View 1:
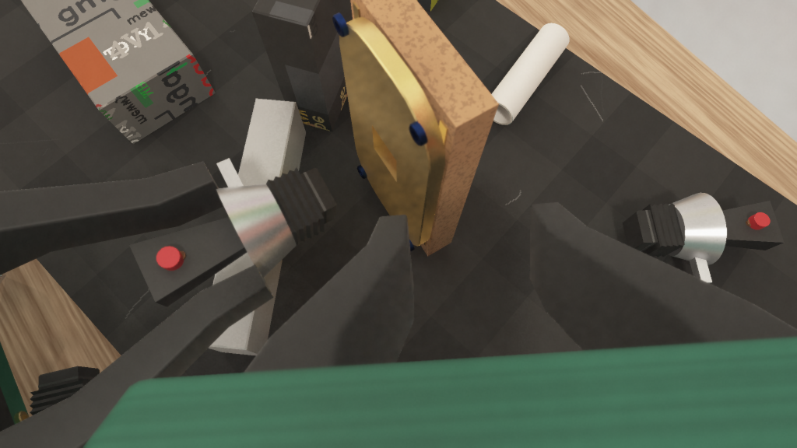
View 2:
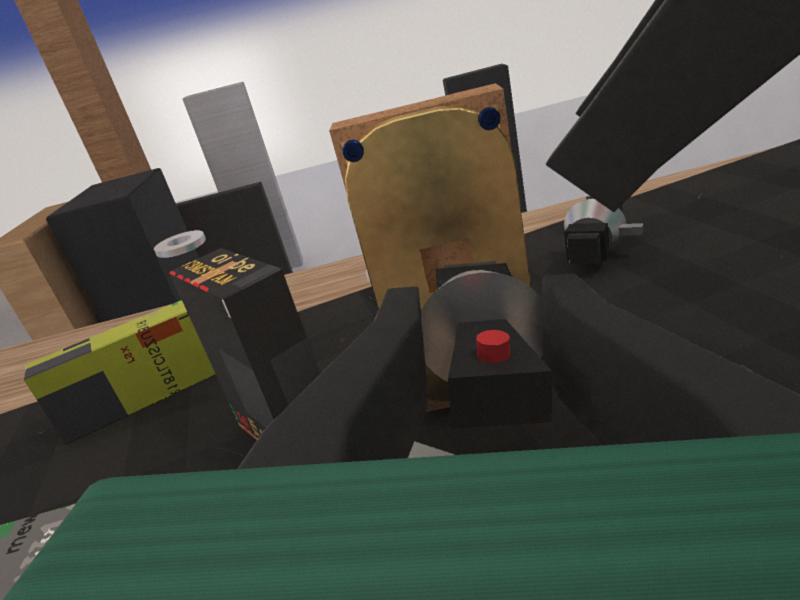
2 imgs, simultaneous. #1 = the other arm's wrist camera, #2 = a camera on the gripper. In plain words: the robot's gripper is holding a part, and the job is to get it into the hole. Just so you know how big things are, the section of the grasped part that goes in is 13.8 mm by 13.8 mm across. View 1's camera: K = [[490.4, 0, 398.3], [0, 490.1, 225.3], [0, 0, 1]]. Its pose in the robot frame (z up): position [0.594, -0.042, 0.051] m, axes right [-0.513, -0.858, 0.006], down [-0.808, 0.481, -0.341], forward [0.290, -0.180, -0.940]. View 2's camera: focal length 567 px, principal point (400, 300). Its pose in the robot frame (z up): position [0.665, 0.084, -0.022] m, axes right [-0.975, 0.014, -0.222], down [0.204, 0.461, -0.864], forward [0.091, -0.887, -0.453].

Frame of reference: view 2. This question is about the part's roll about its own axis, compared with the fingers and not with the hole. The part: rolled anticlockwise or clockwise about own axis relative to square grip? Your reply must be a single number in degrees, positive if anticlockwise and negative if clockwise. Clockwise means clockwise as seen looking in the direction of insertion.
0
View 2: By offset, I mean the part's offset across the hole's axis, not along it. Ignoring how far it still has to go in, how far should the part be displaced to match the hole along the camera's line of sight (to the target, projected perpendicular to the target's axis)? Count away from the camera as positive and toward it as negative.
+3.6 mm
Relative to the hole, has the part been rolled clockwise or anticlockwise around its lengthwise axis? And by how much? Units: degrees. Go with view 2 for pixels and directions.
7° clockwise
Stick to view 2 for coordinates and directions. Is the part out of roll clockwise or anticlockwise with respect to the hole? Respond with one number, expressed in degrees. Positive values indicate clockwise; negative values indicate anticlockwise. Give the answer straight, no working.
7
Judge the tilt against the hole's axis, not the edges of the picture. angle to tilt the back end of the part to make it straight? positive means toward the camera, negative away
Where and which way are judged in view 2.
-5°
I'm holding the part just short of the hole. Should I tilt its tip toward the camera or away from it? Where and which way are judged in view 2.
Toward the camera.
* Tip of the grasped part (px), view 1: (326, 193)
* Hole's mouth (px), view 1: (384, 154)
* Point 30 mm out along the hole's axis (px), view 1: (305, 196)
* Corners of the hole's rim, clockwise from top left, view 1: (371, 124), (396, 161), (396, 181), (373, 148)
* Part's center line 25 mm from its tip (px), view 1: (253, 227)
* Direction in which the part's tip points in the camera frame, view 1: [0.86, -0.44, 0.26]
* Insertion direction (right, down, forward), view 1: [0.85, -0.49, 0.18]
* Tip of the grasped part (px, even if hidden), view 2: (470, 286)
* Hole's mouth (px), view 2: (448, 266)
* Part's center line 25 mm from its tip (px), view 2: (480, 324)
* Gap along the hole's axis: 24.0 mm
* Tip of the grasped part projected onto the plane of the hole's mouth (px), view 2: (460, 252)
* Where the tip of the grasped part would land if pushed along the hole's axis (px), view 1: (391, 158)
